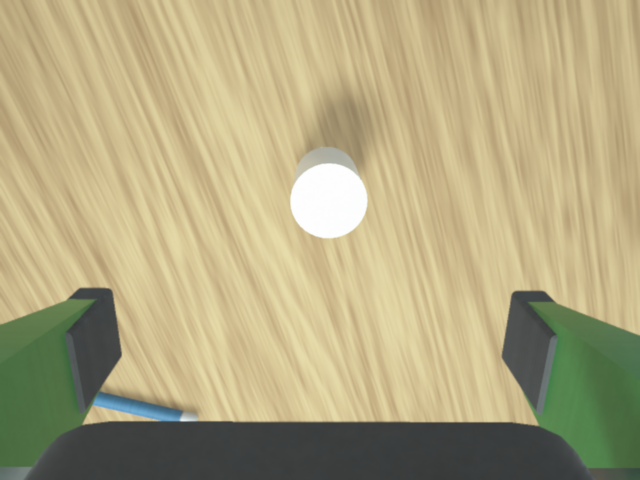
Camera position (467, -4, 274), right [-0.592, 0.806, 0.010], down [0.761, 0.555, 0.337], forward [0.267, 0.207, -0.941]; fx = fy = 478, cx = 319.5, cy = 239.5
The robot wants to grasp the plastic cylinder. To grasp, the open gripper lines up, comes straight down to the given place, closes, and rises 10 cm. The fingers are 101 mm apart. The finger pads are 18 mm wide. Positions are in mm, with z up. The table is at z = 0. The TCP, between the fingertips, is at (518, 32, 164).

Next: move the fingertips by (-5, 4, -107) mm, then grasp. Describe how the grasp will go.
The fingers miss it, and close on air.

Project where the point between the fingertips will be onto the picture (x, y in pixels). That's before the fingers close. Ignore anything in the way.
(328, 207)

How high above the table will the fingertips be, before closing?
58 mm

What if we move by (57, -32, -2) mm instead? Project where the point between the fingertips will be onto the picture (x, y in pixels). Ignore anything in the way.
(101, 405)

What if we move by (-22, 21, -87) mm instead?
(383, 211)

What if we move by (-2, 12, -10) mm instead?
(350, 322)

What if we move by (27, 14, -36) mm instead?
(300, 349)

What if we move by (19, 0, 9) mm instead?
(267, 396)
